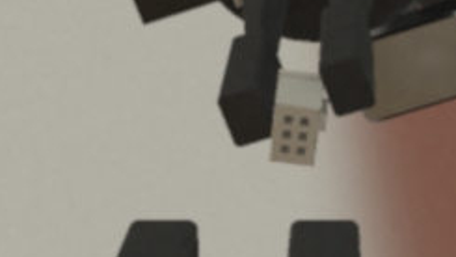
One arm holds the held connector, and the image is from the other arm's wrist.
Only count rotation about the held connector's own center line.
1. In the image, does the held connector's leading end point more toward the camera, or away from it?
Toward
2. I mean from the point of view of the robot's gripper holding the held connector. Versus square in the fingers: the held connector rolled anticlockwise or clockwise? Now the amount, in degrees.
Anticlockwise, 25.8°
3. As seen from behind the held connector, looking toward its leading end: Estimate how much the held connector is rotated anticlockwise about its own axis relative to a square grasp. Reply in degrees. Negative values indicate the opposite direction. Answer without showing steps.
+25.8
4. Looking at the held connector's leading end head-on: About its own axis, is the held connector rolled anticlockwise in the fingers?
No
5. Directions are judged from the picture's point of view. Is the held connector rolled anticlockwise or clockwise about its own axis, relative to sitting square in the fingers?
Clockwise
